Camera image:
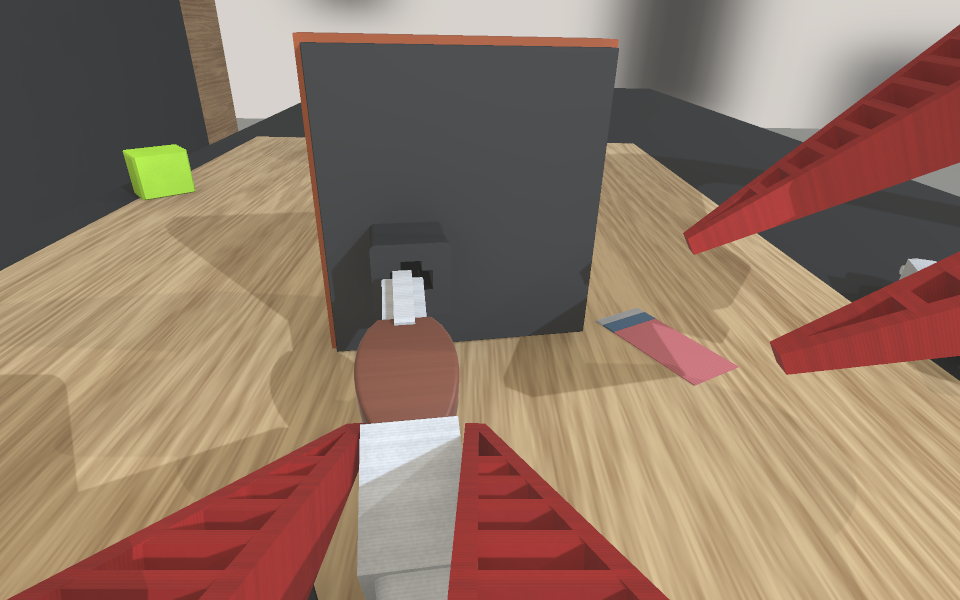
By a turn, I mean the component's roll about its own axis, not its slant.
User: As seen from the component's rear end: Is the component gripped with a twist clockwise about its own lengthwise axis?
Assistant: yes
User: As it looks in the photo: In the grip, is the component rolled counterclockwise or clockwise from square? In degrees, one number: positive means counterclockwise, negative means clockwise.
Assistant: -3
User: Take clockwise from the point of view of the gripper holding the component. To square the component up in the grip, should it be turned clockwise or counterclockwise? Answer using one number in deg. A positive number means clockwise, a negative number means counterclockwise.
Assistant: -3
